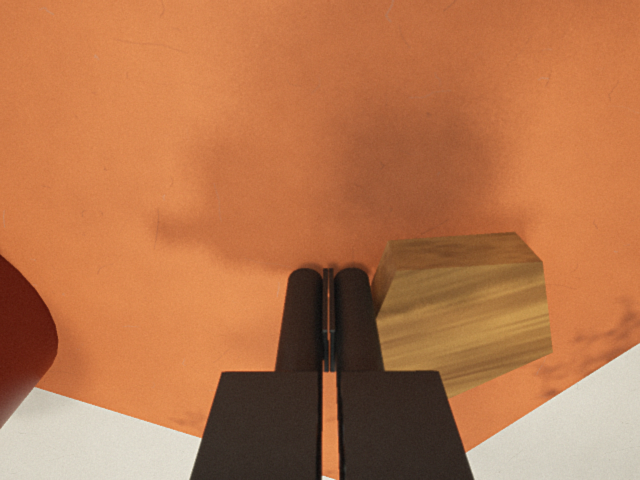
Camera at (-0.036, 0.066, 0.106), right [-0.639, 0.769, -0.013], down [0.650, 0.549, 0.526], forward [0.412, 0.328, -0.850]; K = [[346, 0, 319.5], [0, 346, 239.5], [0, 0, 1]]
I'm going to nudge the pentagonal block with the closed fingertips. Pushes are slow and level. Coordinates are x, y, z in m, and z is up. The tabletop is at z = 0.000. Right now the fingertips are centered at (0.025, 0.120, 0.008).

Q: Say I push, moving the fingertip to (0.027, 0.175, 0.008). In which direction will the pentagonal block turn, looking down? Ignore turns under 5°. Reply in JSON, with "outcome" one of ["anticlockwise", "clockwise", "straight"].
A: {"outcome": "anticlockwise"}
